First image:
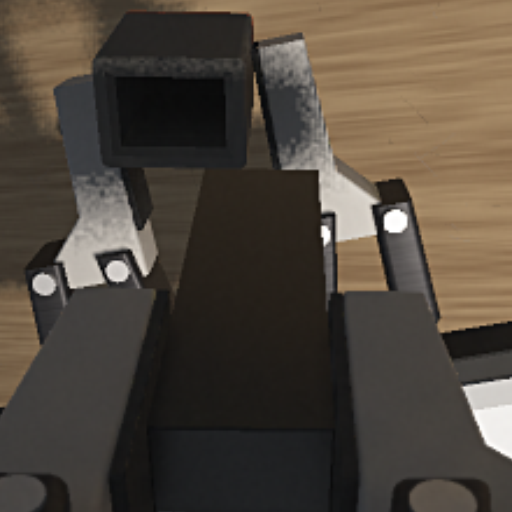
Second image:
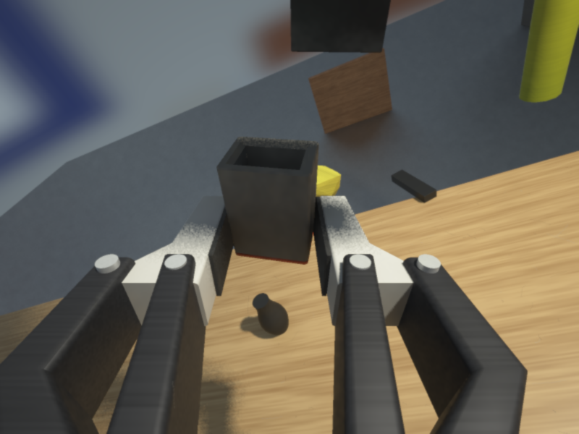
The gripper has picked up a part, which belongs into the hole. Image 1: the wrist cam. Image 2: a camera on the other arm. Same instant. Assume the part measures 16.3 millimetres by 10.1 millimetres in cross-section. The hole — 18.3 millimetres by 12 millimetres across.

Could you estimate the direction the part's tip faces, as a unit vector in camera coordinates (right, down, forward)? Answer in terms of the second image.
[0.03, 0.74, 0.67]
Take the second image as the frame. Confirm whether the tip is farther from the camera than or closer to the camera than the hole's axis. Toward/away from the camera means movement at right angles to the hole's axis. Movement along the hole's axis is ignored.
Closer
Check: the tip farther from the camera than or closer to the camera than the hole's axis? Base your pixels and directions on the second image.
Closer
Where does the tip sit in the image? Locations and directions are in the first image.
(261, 201)
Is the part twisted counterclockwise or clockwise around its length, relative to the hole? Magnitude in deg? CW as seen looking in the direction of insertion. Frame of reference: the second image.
0 degrees
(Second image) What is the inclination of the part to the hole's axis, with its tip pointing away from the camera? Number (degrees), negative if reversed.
0
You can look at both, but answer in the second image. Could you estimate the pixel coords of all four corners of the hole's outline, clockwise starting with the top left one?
(245, 141), (305, 145), (299, 167), (231, 161)
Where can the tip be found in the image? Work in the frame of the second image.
(336, 46)
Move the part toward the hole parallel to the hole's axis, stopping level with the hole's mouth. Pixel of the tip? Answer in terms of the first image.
(266, 140)
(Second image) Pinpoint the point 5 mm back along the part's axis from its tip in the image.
(339, 15)
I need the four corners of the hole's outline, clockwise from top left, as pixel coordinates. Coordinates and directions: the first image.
(113, 78), (224, 80), (226, 150), (119, 148)
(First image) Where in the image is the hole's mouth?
(170, 115)
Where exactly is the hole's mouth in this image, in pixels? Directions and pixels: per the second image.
(270, 153)
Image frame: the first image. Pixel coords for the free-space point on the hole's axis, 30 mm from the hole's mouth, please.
(146, 183)
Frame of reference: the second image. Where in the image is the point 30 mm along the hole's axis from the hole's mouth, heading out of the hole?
(260, 21)
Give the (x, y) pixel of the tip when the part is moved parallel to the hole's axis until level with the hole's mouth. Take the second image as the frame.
(327, 165)
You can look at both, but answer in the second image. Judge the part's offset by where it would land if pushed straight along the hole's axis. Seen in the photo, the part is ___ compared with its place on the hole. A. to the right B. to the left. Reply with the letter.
A
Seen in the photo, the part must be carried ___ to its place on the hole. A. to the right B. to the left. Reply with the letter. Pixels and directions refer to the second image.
B
